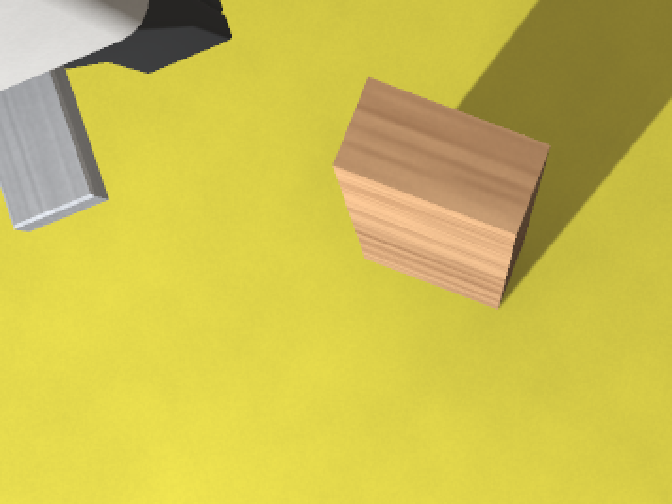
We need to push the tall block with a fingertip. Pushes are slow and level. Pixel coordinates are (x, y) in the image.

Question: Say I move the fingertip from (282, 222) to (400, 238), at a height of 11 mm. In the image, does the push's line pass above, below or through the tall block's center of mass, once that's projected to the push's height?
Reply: Through it

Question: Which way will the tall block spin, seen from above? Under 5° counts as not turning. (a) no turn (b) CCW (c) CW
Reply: a
